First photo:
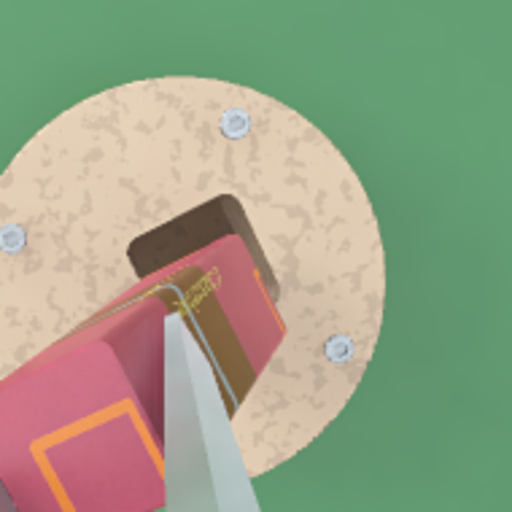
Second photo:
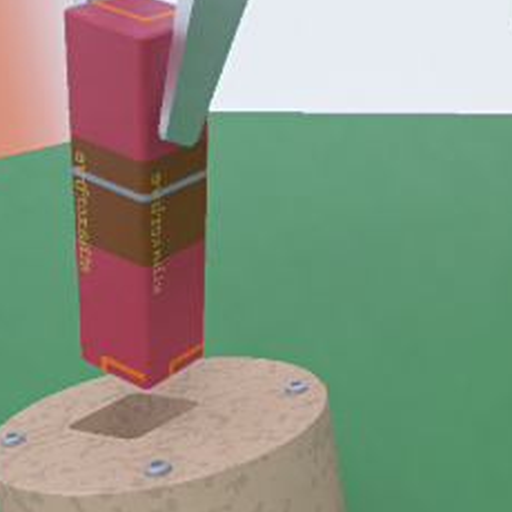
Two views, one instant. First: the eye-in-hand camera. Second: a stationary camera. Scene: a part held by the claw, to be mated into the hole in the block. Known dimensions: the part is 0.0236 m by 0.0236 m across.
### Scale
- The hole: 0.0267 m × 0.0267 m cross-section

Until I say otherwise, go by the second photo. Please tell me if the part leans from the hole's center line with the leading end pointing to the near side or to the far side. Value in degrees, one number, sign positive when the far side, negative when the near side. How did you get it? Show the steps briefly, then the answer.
If it were straight, the part would be seen about 73° from end-on
It's seen about 57° from end-on
Its rear end leans 73 - 57 = 16° to the near side, so its leading end points to the far side
Answer: 16

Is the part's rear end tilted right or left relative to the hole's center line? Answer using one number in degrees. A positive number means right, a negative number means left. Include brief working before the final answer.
Leading end at x=142, y=357
50 mm back along its center line: x=140, y=182
If it were straight, that would be at x=101, y=168
The difference has a component of 34.0 px right
At about 4.17 px/mm, that's 34.0 / 4.17 = 8.2 mm
Its rear end leans asin(8.2 / 50) = 9° that way, so its leading end points left
Answer: 9

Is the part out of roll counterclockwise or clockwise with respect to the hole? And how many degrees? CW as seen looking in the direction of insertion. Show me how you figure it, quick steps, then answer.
Across its leading end, its midline runs from x=111, y=342 to x=175, y=373
Matched to the hole, that would run from x=112, y=341 to x=174, y=373
So it's rolled about 2° counterclockwise
Answer: Counterclockwise, 2°
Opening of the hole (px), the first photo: x=203, y=272
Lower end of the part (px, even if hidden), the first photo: x=213, y=307
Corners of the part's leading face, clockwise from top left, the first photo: x=141, y=282, x=236, y=233, x=286, y=333, x=190, y=376
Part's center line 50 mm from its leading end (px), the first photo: x=149, y=372
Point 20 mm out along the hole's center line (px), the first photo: x=213, y=281
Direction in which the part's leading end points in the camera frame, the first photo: [0.32, -0.30, 0.90]
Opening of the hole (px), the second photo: x=134, y=414
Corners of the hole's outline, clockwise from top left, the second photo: x=63, y=427, x=134, y=391, x=204, y=402, x=133, y=440
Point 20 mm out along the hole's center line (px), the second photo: x=118, y=344
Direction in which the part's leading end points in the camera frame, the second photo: [-0.12, 0.80, 0.59]
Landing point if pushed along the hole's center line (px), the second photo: x=154, y=408
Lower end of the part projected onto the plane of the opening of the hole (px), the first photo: x=206, y=298
